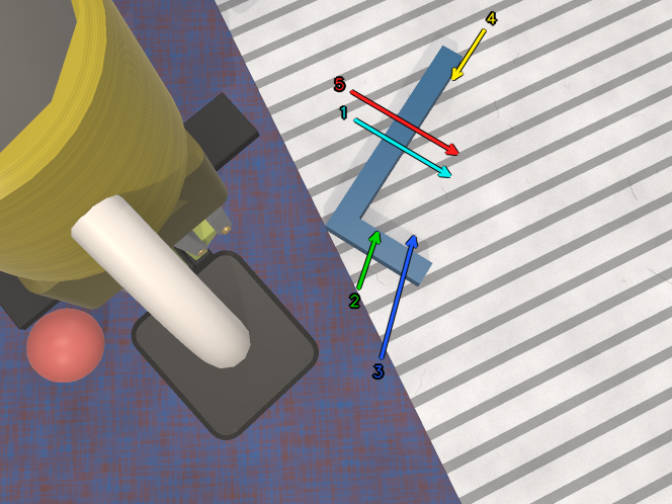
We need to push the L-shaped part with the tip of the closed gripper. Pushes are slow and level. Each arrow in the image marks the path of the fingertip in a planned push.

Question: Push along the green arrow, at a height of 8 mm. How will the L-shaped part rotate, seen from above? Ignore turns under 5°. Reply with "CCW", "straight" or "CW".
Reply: straight
